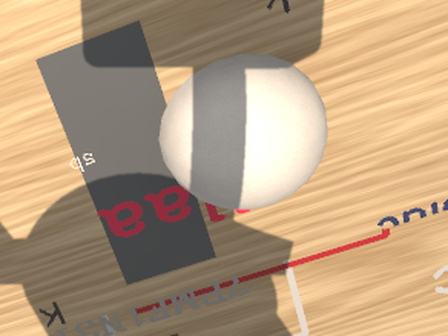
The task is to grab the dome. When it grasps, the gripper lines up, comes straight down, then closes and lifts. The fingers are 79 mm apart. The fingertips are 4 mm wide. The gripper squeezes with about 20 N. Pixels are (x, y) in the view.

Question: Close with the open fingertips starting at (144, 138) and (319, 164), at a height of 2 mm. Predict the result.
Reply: It's held firmly, and lifts cleanly.
